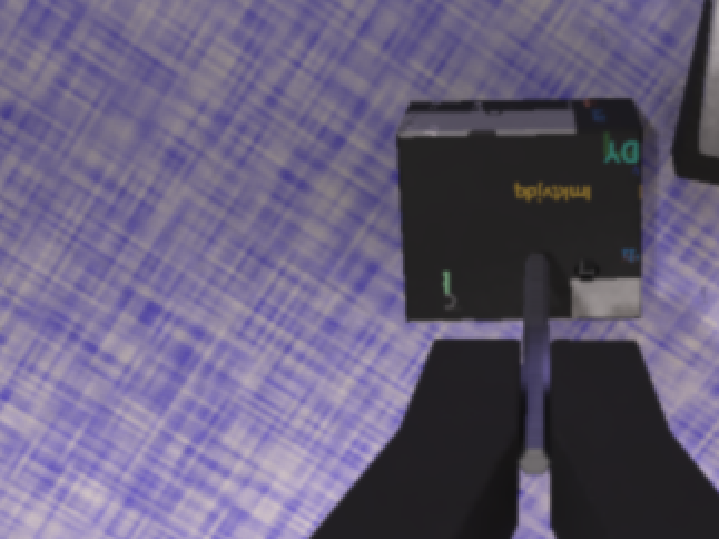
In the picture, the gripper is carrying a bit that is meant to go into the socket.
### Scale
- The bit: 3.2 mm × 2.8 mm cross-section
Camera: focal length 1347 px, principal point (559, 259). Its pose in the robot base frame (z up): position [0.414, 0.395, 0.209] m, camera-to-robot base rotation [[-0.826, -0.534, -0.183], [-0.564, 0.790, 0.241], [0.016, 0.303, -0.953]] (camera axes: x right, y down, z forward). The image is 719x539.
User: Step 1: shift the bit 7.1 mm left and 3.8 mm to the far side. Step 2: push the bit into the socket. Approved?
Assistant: No. That move goes the wrong way. Shift the bit 7.1 mm right and 3.8 mm to the far side. Then push it straight in.
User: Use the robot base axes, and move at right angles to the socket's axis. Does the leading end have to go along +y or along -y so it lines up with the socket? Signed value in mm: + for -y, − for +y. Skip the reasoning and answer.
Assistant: 1.3
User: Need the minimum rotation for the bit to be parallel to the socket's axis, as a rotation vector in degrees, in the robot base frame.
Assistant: [0, 0, 0]
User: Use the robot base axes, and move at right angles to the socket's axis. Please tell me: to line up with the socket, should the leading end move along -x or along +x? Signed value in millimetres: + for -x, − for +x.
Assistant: 7.9
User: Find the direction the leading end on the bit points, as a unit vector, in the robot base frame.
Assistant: [0.00, 0.00, -1.00]
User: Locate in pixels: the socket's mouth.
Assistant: (586, 270)
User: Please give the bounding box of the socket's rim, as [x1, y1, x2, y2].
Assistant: [574, 259, 599, 281]
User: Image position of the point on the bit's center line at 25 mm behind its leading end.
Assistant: (536, 324)
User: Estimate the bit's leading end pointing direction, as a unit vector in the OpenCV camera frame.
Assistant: [-0.01, -0.30, 0.95]
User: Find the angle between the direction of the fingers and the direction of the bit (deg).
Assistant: 7°
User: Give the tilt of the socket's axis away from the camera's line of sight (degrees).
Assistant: 18°
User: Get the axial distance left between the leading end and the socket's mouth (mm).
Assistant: 6.8 mm
